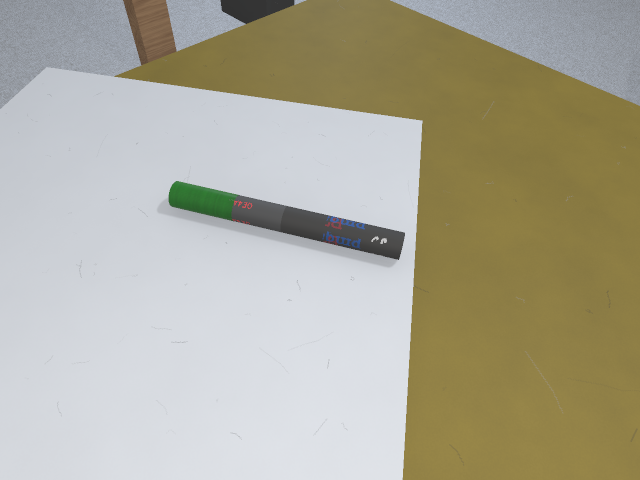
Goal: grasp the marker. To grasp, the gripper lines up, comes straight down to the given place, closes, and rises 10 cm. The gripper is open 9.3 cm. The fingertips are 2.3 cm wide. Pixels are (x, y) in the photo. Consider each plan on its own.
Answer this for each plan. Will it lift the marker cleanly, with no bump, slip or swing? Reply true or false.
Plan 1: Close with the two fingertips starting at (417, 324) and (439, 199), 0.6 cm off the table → false
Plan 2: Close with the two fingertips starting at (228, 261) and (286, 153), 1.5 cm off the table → false
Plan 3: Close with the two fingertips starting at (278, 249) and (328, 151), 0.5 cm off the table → true
